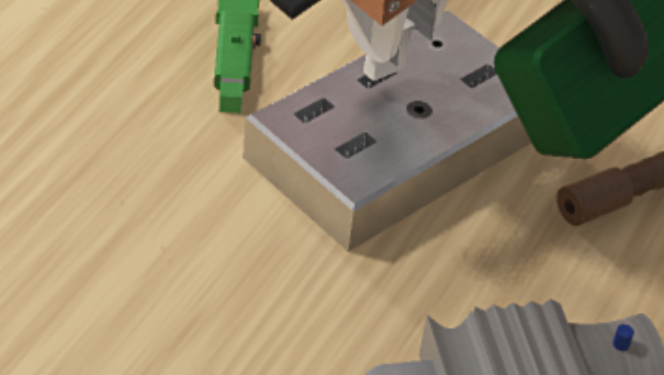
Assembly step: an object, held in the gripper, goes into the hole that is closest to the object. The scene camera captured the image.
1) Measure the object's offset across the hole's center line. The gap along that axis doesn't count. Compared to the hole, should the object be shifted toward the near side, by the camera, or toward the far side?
Toward the far side, 5.6 mm.

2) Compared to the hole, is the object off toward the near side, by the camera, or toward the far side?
Toward the near side, 5.6 mm.

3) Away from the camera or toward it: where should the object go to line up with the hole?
Away from it

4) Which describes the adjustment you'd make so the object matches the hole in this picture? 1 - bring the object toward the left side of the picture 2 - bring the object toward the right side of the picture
1

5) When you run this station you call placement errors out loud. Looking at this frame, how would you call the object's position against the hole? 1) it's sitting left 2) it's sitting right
2

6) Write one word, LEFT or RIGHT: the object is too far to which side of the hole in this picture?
RIGHT
